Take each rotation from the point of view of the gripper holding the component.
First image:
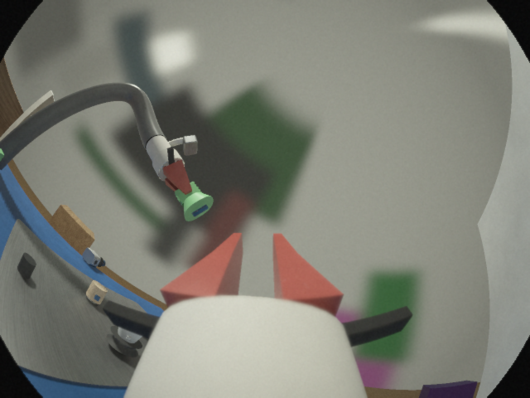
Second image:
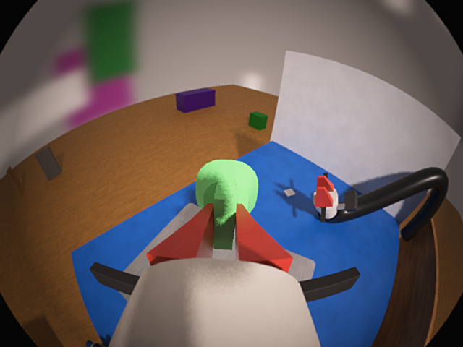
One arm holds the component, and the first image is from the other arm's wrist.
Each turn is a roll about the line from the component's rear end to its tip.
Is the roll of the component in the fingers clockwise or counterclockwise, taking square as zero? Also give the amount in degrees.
4° clockwise

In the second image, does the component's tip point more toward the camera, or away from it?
Away
